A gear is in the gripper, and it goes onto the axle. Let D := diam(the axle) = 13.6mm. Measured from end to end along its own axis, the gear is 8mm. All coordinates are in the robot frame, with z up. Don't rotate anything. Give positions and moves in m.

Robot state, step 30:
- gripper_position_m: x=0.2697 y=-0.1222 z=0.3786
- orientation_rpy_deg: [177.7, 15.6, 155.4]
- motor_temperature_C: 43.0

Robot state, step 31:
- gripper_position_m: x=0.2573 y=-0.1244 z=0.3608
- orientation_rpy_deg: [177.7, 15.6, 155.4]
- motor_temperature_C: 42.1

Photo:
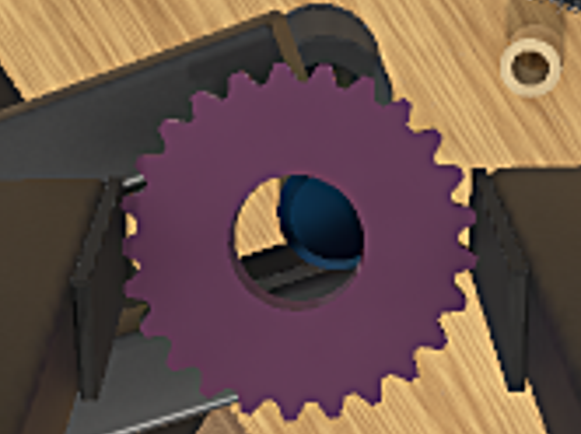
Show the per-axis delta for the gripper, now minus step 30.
x=-0.0124 y=-0.0022 z=-0.0178

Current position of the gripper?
x=0.2573 y=-0.1244 z=0.3608
